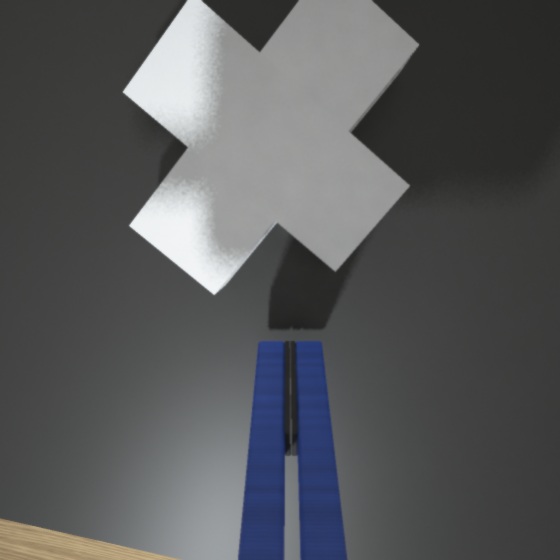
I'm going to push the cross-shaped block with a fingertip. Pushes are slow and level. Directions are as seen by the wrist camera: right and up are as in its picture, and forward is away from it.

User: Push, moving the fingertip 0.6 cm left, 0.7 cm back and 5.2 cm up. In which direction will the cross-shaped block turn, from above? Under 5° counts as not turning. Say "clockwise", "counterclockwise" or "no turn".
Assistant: no turn

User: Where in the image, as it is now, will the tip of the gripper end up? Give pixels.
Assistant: (269, 175)

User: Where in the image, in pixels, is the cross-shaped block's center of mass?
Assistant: (269, 147)

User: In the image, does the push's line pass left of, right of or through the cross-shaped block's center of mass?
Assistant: Through it

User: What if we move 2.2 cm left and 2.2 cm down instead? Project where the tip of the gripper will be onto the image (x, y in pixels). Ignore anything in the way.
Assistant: (217, 423)
